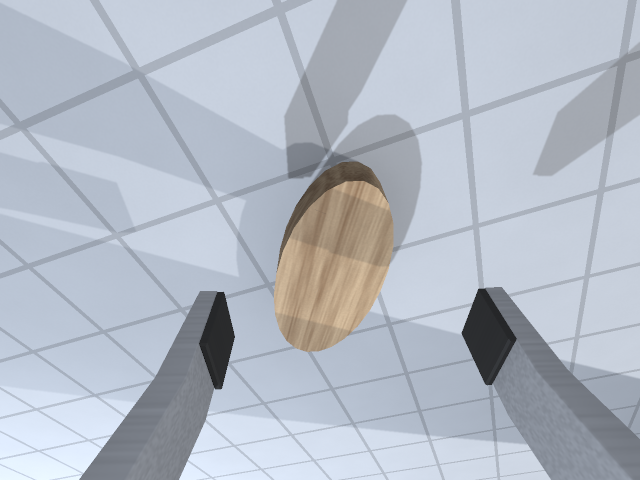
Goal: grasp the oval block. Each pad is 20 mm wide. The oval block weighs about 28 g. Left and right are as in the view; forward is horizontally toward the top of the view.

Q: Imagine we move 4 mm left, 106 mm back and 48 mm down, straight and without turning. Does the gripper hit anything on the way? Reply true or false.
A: true

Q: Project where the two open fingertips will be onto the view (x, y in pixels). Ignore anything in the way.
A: [268, 373] and [387, 371]

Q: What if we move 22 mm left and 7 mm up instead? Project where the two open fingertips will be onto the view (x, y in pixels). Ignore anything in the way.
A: [150, 334] and [405, 330]
